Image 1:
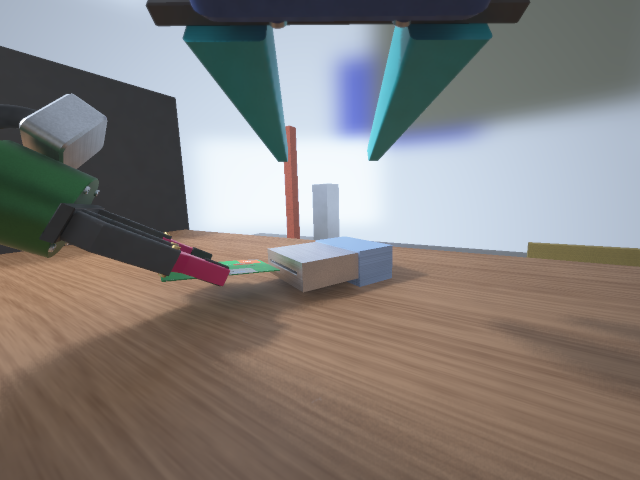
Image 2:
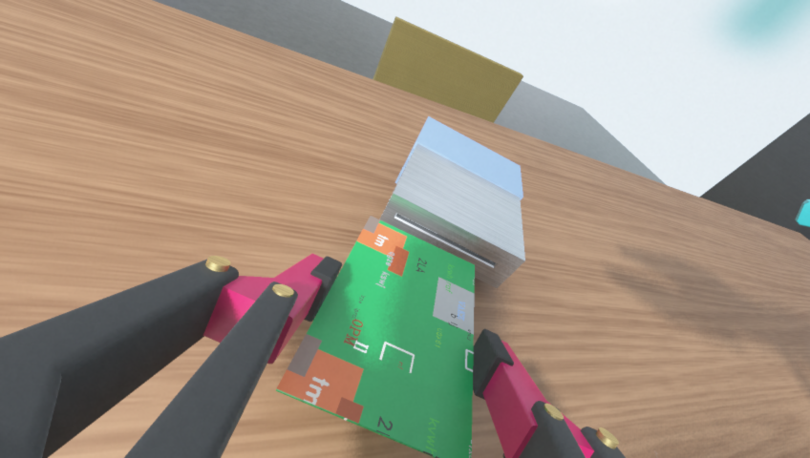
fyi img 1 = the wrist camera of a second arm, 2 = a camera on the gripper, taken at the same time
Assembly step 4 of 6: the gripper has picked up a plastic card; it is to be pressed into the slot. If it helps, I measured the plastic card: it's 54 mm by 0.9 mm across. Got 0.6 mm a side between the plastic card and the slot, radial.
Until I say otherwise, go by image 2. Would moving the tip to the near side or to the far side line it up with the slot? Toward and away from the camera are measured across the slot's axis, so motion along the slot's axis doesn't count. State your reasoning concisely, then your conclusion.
Image 2: tip at [422, 240], slot at [446, 241]
Image 1: tip at [267, 264], slot at [282, 266]
Let g be the gap along the axis, d the offset away from image 2's camera, and s the offset to the right in image 2
s ≈ -10.8 mm
In image 2 it looks 2.1 mm out along the axis: 0.64 g + 0.77 d + 0.04 s = 2.1
In image 1 it looks 12.9 mm out along the axis: 0.92 g - 0.4 s = 12.9
Solving: g = 9.3 mm, d = -4.5 mm
Answer: Far side

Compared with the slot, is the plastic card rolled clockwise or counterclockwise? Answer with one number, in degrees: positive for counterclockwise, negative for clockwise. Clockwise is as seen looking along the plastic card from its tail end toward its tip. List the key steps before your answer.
Across its tip, its midline runs from [372, 217] to [471, 264]
Matched to the slot, that would run from [373, 216] to [470, 265]
So it's rolled about 2° counterclockwise
Answer: 2

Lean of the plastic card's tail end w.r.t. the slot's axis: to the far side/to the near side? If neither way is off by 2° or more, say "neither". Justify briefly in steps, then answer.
If it were straight, the plastic card would be seen about 40° from end-on
It's seen about 35° from end-on
Its tail end leans 40 - 35 = 5° to the near side, so its tip points to the far side
Answer: Near side

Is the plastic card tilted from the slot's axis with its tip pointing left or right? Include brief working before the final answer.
Tip at [422, 240]
50 mm back along its center line: [402, 323]
If it were straight, that would be at [397, 330]
The difference has a component of 3.9 px right
At about 2.9 px/mm, that's 3.9 / 2.9 = 1.3 mm
Its tail end leans asin(1.3 / 50) = 1° that way, so its tip points left
Answer: Left
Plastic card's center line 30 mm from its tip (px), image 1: [235, 266]
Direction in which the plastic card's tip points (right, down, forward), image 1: [0.84, -0.01, 0.54]
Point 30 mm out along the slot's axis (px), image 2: [437, 285]
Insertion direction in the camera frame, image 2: [0.22, -0.59, 0.77]
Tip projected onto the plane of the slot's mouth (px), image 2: [426, 229]
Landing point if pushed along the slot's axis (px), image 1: [277, 262]
